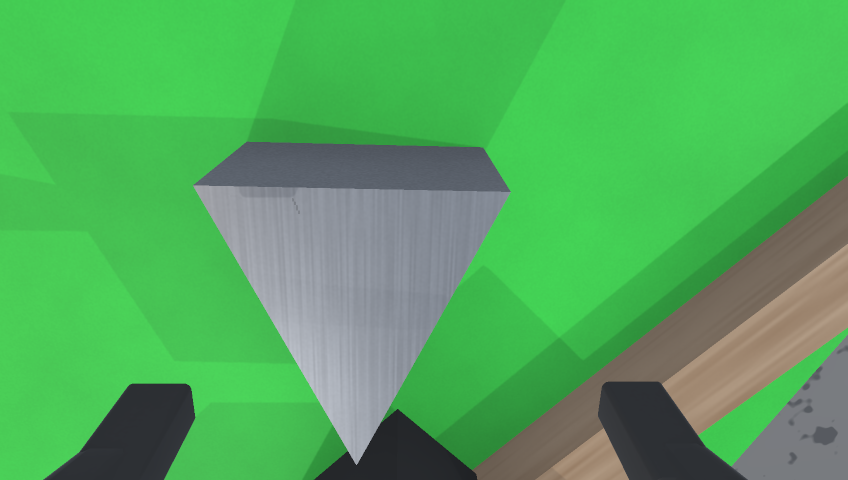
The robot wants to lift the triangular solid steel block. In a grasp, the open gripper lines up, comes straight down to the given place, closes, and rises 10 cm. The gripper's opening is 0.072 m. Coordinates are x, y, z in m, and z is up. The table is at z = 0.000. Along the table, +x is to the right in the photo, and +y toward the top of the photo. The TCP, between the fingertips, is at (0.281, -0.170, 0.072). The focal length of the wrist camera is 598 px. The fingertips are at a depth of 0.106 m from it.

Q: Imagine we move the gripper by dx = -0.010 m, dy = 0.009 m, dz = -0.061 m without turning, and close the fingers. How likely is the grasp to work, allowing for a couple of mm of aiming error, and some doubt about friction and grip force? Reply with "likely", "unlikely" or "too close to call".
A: too close to call

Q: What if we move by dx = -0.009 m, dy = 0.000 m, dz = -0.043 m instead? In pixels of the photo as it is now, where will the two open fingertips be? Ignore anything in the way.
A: (212, 295) and (507, 296)

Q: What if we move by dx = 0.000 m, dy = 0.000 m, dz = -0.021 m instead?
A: (227, 340) and (568, 339)

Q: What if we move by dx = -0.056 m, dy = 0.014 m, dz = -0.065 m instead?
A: (55, 213) and (326, 214)

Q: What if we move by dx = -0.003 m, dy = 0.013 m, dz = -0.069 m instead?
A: (257, 212) and (516, 214)

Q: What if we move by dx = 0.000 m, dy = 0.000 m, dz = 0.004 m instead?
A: (186, 415) and (605, 412)

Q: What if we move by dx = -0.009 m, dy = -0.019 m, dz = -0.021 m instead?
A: (193, 419) and (520, 417)

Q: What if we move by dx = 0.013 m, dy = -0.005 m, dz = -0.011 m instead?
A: (284, 387) and (646, 385)

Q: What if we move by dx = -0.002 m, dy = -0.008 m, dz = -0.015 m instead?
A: (215, 391) and (564, 389)
